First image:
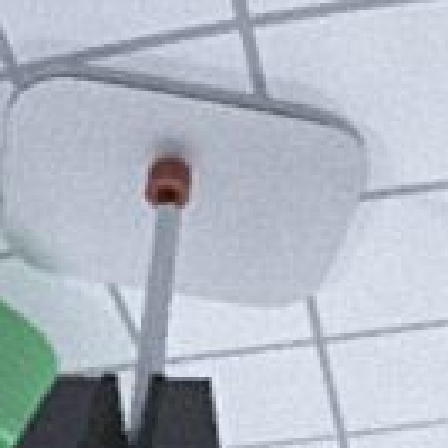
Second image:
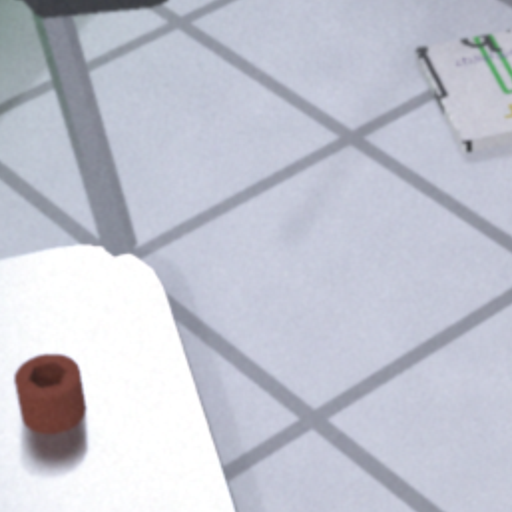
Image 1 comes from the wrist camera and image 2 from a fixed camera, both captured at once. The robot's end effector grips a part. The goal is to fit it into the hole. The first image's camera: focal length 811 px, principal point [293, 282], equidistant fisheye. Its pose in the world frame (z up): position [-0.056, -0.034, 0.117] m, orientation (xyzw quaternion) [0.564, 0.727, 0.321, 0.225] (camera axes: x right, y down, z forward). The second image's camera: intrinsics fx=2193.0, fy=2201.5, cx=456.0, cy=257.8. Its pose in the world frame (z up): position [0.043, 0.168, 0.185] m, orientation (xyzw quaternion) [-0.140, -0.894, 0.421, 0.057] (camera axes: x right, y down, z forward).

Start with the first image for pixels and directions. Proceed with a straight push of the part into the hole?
No. Tilt the part's back end 6.1° toward the camera, pivoting on its tip. Roll it 3.5° counterclockwise, as seen from its back end. Shift the part 10.6 mm away from the camera. Then guide it straight in.
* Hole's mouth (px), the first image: [167, 195]
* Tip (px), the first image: [168, 211]
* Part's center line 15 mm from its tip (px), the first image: [158, 292]
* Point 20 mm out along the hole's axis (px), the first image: [157, 279]
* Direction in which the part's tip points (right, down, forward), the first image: [-0.01, -0.79, 0.62]
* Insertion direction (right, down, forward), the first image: [-0.03, -0.72, 0.69]
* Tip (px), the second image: [120, 248]
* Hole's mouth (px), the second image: [47, 375]
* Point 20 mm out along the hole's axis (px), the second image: [23, 242]
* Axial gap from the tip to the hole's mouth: 16.2 mm
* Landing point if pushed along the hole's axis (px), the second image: [136, 354]
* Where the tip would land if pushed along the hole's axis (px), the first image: [176, 146]
